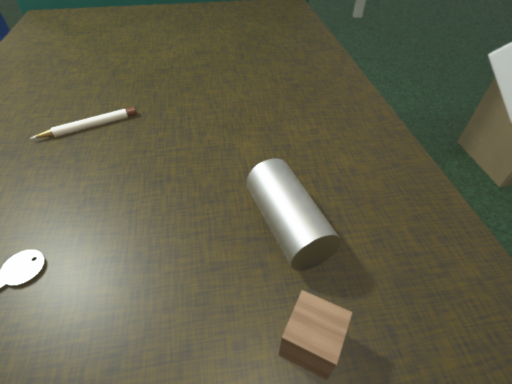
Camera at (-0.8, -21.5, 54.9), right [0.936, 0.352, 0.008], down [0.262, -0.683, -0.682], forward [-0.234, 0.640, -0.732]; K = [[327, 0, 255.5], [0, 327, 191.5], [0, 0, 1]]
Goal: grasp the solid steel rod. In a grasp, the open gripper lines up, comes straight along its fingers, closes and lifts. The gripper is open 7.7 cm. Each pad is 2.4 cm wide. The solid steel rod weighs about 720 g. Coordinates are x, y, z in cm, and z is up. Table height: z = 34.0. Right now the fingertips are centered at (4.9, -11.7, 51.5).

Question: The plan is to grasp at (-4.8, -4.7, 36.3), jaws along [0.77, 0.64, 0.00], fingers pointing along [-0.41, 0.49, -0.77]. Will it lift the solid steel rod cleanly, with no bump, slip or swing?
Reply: Yes
